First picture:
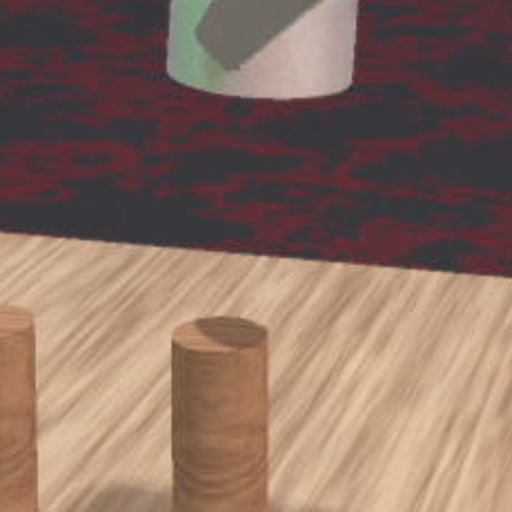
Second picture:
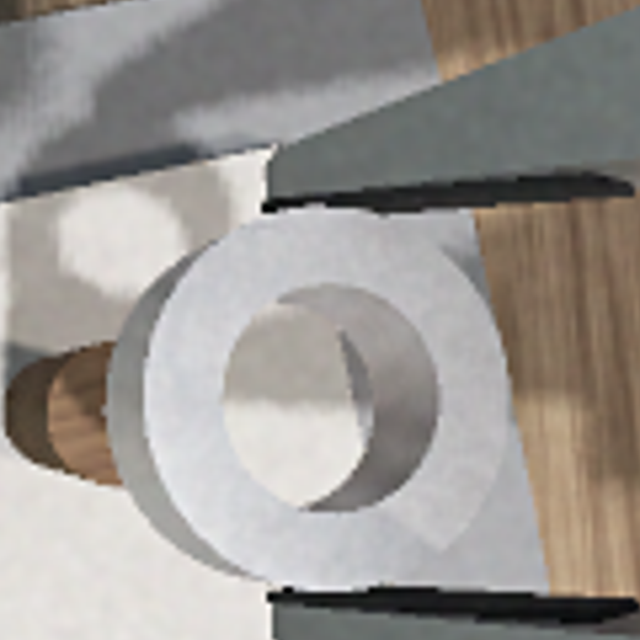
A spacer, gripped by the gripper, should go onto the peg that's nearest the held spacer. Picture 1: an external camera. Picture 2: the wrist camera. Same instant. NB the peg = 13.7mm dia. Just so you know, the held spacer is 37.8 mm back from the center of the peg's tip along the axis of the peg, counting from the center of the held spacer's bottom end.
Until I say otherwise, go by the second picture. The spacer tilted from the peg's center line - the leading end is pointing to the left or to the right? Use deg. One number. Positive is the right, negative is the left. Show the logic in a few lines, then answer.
Leading end at (276, 405)
10 mm back along its center line: (319, 400)
If it were straight, that would be at (311, 405)
The difference has a component of 7.6 px to the right
At about 14.4 px/mm, that's 7.6 / 14.4 = 0.5 mm
Its back end leans asin(0.5 / 10) = 3° that way, so its leading end points to the left
=> -3
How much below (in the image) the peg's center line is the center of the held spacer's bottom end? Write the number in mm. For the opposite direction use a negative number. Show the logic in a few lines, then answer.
Leading end at (276, 405), peg at (119, 413)
Gap along the axis ≈ 37.8 mm
Pushed straight on, it lands at (180, 406)
Its miss has a component of 8.0 px toward the top of the picture
Scale that way ≈ 10.72 px/mm
Offset = 8.0 / 10.72 = 0.7 mm
=> -0.7
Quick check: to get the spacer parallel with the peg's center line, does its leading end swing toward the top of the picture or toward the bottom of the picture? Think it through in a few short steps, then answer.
Leading end at (276, 405)
10 mm back along its center line: (319, 400)
If it were straight, that would be at (311, 405)
The difference has a component of 5.8 px toward the top of the picture
At about 14.96 px/mm, that's 5.8 / 14.96 = 0.4 mm
Its back end leans asin(0.4 / 10) = 2° that way, so its leading end points toward the bottom of the picture
=> Up
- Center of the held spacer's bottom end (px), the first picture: (259, 76)
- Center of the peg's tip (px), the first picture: (219, 333)
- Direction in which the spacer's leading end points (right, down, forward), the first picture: [-0.08, 0.98, 0.16]
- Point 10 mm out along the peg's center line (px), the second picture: (137, 414)
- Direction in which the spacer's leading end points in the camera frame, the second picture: [-0.16, 0.00, 0.99]
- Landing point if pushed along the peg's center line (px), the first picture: (259, 337)
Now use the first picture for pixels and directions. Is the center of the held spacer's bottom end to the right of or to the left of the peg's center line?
Right
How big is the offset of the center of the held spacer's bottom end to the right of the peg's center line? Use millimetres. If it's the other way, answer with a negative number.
5.5
